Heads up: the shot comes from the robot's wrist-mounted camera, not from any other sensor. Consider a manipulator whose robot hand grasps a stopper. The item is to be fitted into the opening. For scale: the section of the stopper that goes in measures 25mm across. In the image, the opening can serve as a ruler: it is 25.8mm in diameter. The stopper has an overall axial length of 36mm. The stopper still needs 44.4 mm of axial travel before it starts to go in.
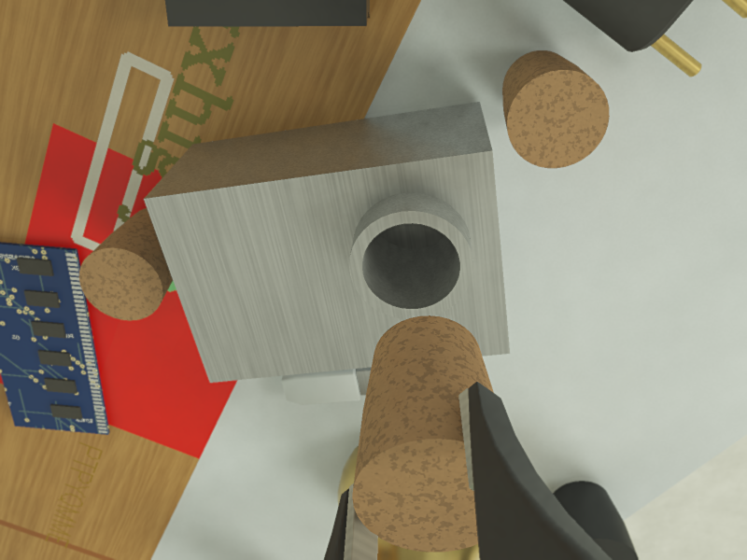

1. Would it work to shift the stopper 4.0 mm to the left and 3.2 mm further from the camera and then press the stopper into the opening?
Yes. It's already straight, so go ahead.
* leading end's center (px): (427, 359)
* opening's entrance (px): (410, 267)
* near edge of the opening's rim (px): (411, 223)
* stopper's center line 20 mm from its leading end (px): (431, 429)
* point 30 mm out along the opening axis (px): (408, 332)
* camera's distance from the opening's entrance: 17.9 cm
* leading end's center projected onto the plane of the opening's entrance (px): (426, 257)
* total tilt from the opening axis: 3°
